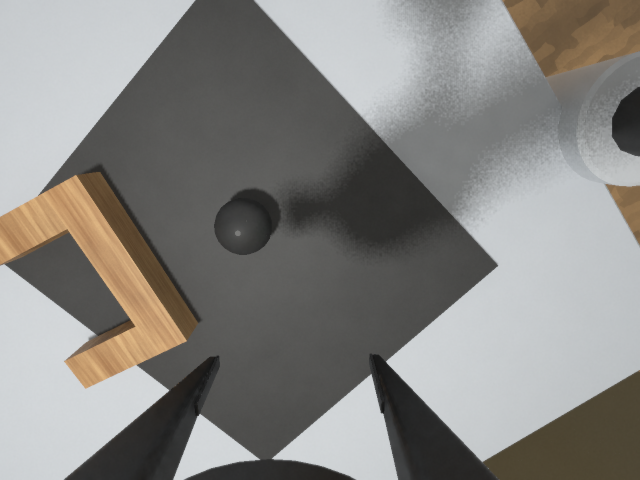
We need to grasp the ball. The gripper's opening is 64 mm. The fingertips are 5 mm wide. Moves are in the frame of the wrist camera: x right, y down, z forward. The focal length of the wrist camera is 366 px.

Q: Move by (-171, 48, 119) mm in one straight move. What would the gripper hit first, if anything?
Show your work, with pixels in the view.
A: Path of the gripper's tip: (294, 359) to (79, 371)
Height above the table: 140 mm to 35 mm
Nothing is in the way.
Answer: Nothing
